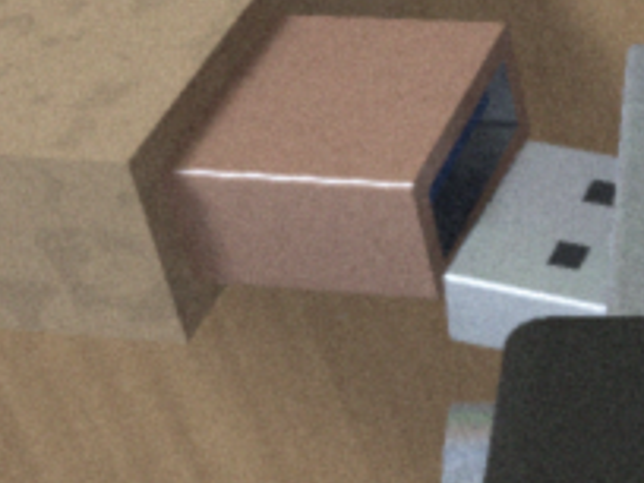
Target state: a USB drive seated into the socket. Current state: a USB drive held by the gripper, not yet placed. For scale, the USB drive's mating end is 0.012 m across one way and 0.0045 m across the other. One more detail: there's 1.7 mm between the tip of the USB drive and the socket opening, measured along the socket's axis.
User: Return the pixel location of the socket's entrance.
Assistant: [475, 157]
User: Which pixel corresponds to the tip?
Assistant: [487, 236]
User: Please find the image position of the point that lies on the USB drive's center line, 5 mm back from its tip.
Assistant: [575, 253]
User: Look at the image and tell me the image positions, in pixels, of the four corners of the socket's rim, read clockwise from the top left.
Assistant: [503, 57], [518, 126], [444, 263], [427, 191]
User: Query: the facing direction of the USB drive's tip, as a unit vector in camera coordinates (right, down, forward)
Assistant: [-0.96, -0.16, 0.23]
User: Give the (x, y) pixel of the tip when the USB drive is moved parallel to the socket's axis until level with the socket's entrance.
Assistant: [459, 234]
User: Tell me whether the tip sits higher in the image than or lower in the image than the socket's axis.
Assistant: lower
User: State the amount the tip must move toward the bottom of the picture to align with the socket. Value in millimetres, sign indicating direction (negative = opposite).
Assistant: -4.2
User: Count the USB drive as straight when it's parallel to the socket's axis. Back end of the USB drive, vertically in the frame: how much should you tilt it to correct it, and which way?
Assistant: 7°, up
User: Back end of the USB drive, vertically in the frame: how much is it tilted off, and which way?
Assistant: 7°, down
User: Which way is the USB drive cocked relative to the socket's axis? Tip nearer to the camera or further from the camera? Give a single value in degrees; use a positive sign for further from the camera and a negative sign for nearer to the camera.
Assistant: -2
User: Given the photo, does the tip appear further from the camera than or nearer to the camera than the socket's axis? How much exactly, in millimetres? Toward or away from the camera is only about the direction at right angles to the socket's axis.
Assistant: 1.5 mm nearer
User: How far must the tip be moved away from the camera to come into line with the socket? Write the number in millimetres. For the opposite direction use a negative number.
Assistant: +1.5
